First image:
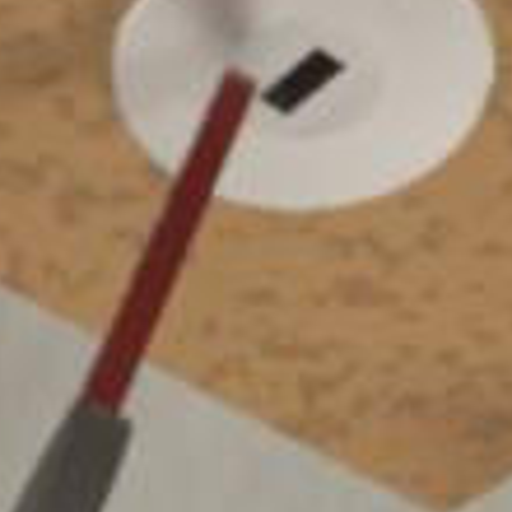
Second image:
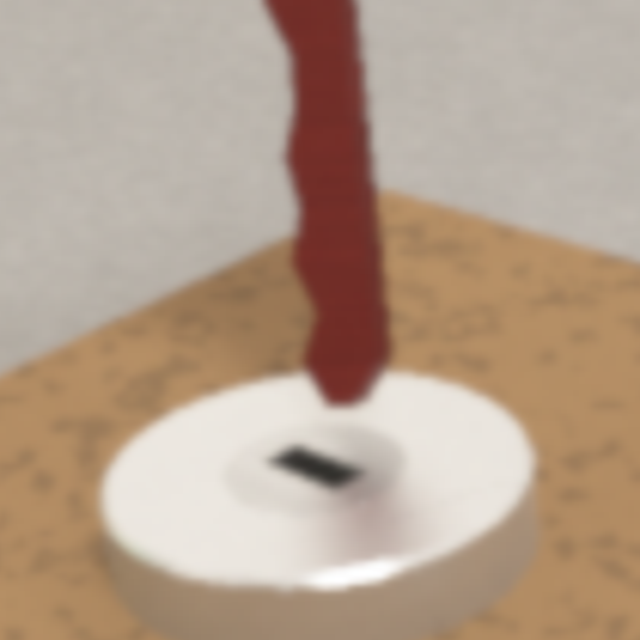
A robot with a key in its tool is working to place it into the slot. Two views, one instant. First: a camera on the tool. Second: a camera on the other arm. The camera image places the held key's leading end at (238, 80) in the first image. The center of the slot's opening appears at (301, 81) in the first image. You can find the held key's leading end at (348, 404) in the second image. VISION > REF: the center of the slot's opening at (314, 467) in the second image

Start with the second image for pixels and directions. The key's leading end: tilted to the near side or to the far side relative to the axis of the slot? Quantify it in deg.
17 degrees to the near side
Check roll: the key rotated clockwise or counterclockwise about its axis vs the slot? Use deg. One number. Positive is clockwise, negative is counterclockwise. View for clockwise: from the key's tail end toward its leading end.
-20
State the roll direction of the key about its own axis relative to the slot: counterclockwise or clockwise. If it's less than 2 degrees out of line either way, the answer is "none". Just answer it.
Counterclockwise
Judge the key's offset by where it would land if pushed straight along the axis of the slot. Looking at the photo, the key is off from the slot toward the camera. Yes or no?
No
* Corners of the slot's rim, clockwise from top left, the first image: (255, 97), (317, 45), (348, 65), (286, 116)
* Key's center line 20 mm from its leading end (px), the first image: (151, 279)
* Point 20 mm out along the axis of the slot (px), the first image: (308, 280)
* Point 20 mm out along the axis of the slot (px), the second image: (281, 189)
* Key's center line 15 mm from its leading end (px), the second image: (325, 183)
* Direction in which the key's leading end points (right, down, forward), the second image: [0.11, 0.98, 0.16]
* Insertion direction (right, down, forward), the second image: [0.11, 0.89, 0.45]
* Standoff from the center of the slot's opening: 2.1 mm
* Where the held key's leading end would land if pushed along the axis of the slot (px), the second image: (351, 432)
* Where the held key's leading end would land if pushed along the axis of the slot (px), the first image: (238, 61)
